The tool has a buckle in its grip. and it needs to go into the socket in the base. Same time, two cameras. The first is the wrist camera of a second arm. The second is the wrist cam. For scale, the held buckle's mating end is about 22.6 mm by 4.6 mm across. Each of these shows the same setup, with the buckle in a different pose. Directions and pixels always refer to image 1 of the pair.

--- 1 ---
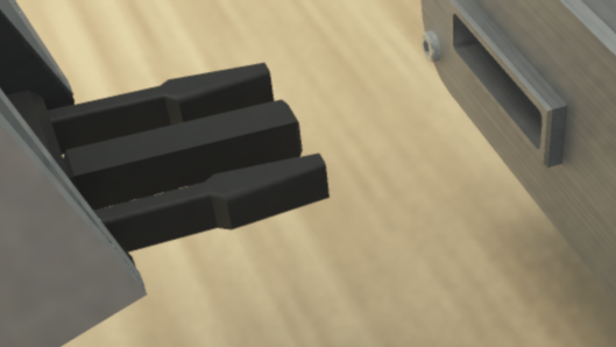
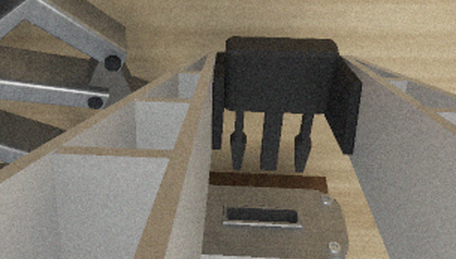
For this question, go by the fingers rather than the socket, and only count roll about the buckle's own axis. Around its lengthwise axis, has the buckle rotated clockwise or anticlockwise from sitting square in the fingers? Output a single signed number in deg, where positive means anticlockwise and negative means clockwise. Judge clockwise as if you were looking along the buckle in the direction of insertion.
0
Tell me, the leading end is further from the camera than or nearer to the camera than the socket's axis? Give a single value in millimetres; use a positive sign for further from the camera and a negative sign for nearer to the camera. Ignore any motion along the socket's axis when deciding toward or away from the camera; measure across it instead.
0.0
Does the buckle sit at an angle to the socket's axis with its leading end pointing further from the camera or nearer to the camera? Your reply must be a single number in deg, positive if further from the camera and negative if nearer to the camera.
0
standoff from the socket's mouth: 23.6 mm

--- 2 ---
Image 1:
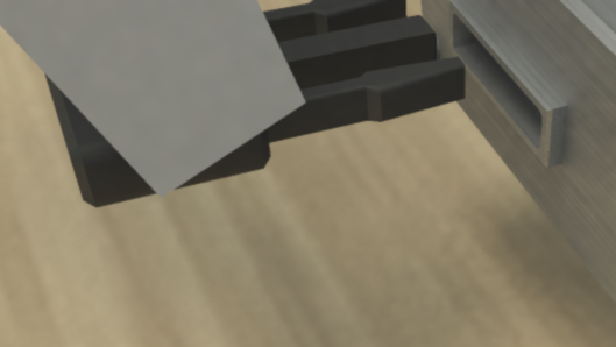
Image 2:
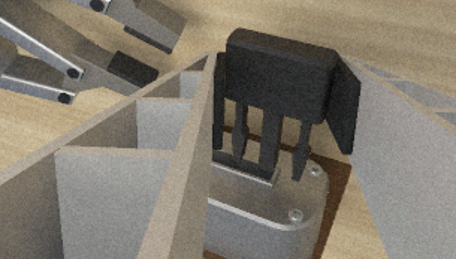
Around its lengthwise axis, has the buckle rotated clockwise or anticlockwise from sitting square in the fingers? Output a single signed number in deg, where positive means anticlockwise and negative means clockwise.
-21
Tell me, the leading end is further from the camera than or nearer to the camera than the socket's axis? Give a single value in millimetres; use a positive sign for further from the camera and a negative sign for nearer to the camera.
7.9
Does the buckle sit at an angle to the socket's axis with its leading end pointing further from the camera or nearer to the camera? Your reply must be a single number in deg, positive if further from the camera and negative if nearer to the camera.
-1
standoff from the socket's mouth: 3.6 mm
